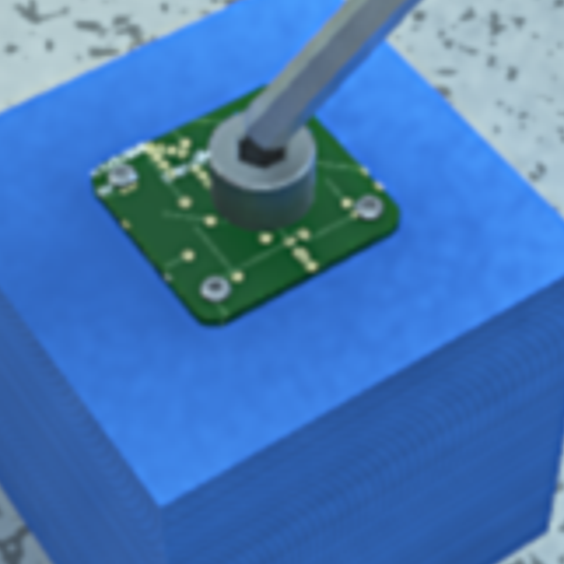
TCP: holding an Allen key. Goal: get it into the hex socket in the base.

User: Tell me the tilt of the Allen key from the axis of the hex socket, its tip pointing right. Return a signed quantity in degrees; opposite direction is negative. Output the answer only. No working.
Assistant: -33.3

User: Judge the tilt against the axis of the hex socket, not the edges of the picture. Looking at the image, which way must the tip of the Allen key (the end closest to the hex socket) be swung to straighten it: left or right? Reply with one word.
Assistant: right

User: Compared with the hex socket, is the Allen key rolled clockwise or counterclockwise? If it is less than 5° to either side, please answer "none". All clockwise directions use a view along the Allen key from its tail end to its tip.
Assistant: none

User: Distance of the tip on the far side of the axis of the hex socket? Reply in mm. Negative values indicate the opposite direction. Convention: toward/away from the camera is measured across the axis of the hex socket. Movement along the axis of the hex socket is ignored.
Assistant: 0.0
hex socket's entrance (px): (261, 147)
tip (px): (261, 131)
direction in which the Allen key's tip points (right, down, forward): [-0.56, 0.57, 0.60]
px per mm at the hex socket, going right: 5.5
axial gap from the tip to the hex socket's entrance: 4.1 mm
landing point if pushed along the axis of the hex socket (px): (262, 147)
